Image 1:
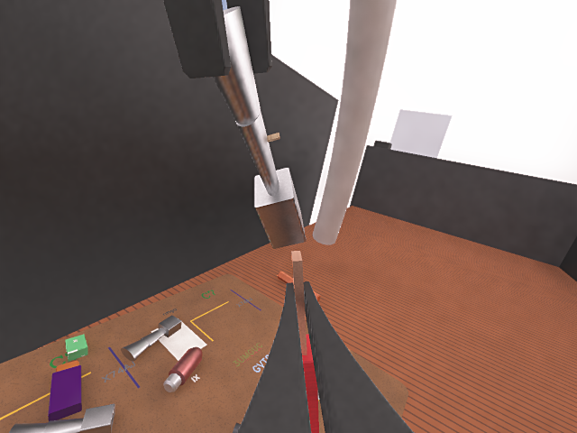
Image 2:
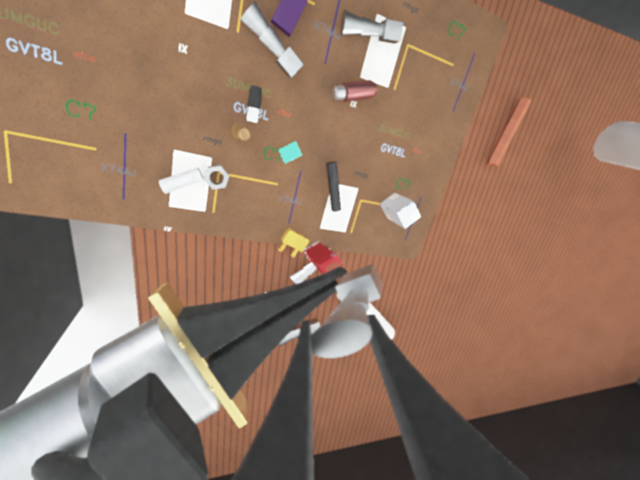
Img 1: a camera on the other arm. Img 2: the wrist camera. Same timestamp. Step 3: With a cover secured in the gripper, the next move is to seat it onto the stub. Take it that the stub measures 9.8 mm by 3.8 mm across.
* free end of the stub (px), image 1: x=296, y=255
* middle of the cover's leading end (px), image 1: x=287, y=228
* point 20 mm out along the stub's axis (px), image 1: x=293, y=208
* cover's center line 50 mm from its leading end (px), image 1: x=246, y=111
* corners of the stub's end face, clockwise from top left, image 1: x=291, y=251, x=300, y=250, x=302, y=260, x=292, y=261
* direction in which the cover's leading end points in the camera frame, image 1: [0.25, 0.71, 0.66]
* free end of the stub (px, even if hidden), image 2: x=350, y=283
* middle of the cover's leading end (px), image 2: x=362, y=279
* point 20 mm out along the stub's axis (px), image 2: x=362, y=294
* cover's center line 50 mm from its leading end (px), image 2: x=348, y=313
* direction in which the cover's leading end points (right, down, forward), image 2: [0.28, -0.17, 0.94]
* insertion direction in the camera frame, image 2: [-0.20, -0.16, 0.97]
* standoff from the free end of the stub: 10.0 mm
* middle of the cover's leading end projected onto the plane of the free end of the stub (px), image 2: x=356, y=275
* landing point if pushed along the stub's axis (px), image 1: x=288, y=250
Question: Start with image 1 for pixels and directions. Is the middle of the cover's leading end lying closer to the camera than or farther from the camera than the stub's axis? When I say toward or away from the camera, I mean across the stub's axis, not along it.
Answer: farther
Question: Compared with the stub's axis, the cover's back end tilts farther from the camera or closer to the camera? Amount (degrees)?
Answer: closer, 25.9°
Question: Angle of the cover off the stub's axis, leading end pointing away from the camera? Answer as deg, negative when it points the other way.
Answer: 25.9
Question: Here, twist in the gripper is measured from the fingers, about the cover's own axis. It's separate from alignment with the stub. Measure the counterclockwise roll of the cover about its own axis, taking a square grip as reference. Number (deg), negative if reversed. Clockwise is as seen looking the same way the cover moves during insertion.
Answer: 19.6
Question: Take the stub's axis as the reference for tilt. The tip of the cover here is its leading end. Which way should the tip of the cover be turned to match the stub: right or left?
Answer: Left
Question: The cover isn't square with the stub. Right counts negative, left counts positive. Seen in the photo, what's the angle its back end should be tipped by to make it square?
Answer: -10.6°
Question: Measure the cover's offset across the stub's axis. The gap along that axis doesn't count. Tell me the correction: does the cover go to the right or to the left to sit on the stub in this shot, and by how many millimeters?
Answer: To the right, 3.1 millimeters
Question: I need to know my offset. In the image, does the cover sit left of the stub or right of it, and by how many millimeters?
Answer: Left of it, 3.1 mm
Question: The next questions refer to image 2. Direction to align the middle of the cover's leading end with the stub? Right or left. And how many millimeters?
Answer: left, 3.8 mm
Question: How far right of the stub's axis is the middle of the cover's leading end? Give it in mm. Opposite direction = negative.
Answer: 3.8
